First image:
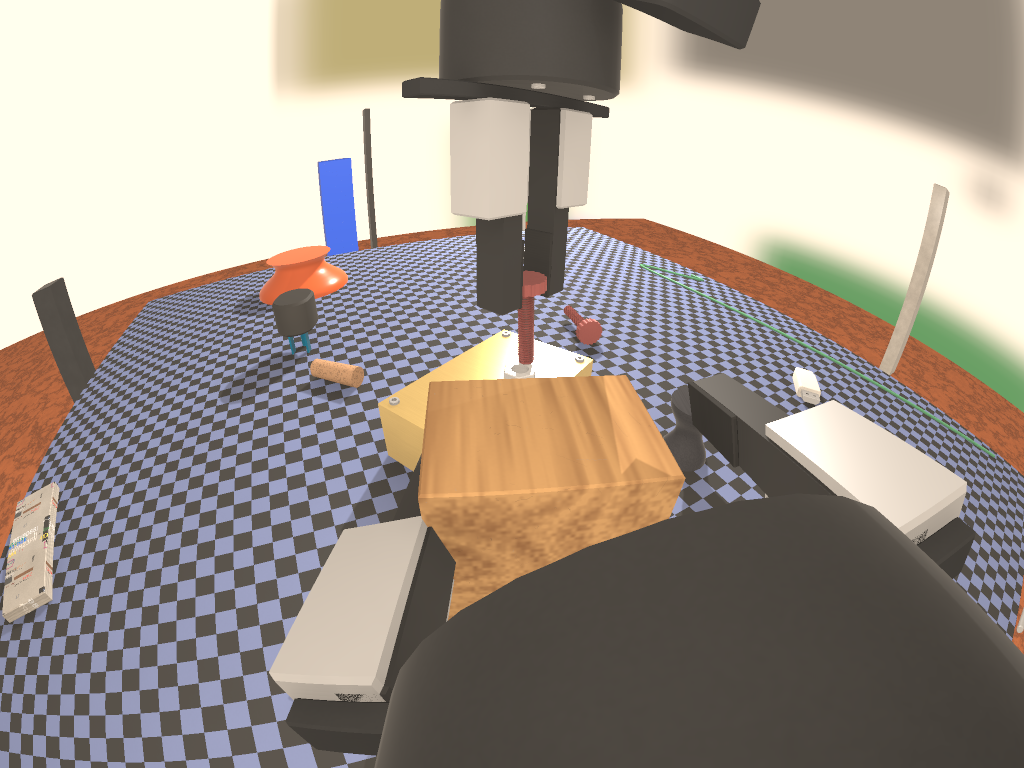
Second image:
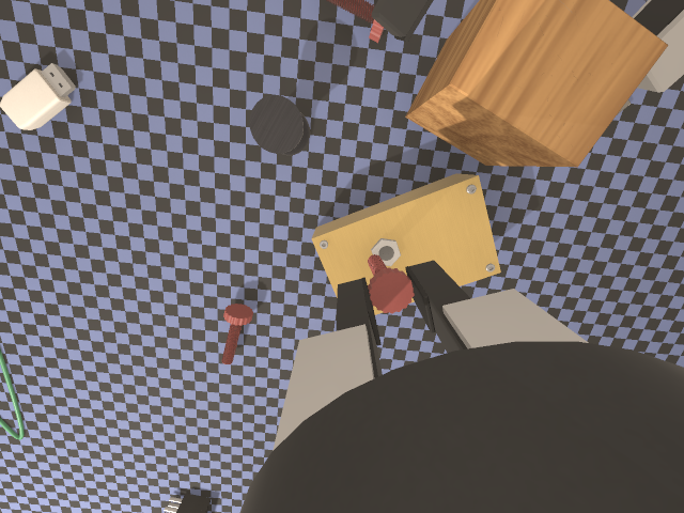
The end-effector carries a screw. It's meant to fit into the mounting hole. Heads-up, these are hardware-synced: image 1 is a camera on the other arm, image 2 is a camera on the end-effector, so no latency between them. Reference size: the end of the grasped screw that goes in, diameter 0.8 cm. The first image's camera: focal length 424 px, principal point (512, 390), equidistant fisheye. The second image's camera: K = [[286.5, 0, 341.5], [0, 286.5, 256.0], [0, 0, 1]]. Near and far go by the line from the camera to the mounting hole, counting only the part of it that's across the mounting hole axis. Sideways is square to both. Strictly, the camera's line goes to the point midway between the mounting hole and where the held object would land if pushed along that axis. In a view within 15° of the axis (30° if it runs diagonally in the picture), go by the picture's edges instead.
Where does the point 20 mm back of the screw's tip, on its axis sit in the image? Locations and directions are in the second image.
(381, 273)

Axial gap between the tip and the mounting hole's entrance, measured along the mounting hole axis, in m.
0.0004 m

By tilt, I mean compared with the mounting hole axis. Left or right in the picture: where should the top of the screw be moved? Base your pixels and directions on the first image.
Right

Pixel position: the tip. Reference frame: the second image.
(374, 260)

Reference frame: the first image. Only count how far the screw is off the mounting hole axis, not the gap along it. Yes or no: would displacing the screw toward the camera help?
Yes

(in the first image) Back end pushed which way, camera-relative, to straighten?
Away from the camera.

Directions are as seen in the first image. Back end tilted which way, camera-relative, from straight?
Toward the camera.

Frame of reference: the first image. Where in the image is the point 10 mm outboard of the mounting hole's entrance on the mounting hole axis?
(520, 350)

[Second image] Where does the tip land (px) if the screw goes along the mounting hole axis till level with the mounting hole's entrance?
(374, 260)

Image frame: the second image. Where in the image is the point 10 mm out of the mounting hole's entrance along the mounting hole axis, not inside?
(389, 258)

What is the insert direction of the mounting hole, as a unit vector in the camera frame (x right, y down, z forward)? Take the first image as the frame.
[-0.02, 0.83, 0.55]

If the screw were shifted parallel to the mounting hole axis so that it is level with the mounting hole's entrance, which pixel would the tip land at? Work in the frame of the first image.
(526, 361)

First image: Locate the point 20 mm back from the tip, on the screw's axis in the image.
(526, 325)

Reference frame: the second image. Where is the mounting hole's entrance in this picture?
(386, 253)

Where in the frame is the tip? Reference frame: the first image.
(526, 360)

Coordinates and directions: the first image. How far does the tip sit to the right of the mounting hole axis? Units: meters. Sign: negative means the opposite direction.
0.0028

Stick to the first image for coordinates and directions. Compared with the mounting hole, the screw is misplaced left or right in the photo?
Right

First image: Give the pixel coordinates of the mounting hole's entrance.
(520, 368)
